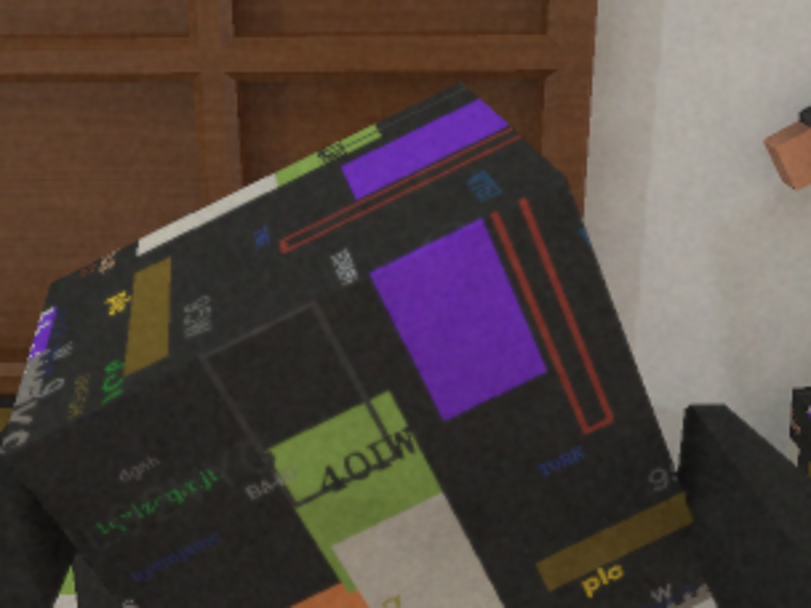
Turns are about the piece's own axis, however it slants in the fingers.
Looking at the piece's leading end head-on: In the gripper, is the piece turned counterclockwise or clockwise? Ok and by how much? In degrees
Clockwise, 24°
